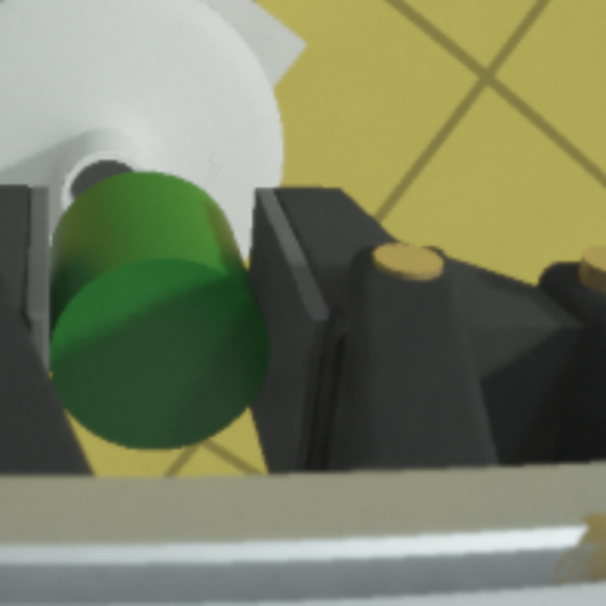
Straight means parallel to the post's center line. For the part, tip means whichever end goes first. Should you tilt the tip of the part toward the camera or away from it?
away
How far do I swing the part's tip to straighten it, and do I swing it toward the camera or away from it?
6°, away from the camera
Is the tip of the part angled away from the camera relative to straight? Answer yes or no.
no
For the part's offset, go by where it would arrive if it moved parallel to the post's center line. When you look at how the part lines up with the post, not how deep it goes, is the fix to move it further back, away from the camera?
Yes
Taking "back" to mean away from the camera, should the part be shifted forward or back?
back
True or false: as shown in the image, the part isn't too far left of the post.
True
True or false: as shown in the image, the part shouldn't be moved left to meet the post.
False
